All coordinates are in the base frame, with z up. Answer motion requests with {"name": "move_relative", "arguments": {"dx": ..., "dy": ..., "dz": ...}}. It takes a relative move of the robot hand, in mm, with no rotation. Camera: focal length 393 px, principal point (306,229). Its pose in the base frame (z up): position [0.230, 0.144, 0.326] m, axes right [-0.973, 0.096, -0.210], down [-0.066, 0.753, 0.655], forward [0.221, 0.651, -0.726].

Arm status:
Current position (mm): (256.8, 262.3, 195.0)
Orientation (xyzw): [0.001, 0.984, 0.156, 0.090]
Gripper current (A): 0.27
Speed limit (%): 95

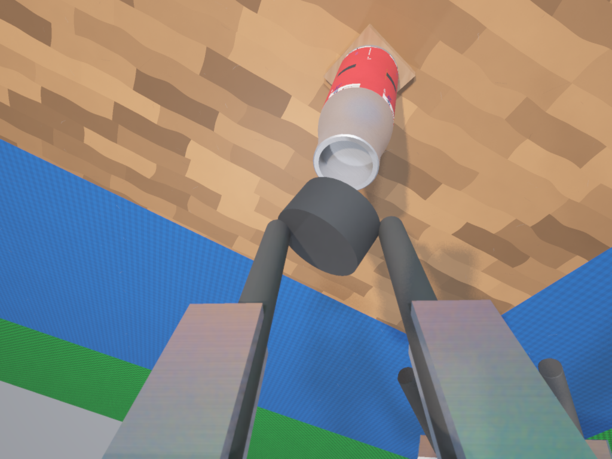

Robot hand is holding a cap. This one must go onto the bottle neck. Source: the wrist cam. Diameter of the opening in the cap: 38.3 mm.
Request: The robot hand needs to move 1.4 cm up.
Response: {"name": "move_relative", "arguments": {"dx": 0.0, "dy": 0.0, "dz": 14.0}}
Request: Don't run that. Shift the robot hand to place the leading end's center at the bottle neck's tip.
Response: {"name": "move_relative", "arguments": {"dx": 3.9, "dy": 2.2, "dz": -43.7}}
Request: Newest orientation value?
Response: [0.001, 0.984, 0.156, 0.090]
